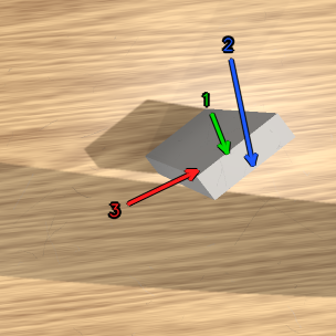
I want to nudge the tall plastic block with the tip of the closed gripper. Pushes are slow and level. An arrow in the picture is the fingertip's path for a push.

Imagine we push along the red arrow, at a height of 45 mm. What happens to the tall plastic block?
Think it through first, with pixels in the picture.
The push goes from [128, 203] to [196, 171].
In the picture, it goes mostly right.
The center of mass is at [209, 147]. Projected to the push's height, it's at [214, 149].
The push's line passes below the center of mass.
Pushing right, below the center of mass, turns it counterclockwise.
Answer: It slides, and turns counterclockwise by about 20° (seen from above).
